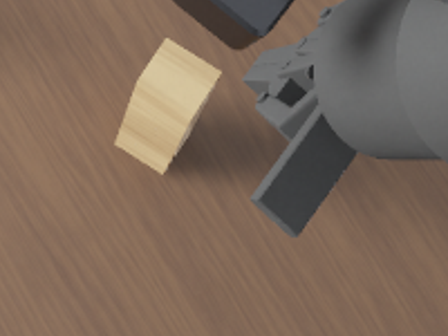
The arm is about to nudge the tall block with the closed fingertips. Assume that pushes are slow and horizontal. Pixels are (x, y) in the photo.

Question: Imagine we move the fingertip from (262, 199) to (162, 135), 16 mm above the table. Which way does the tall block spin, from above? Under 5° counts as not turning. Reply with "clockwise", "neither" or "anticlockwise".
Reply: neither
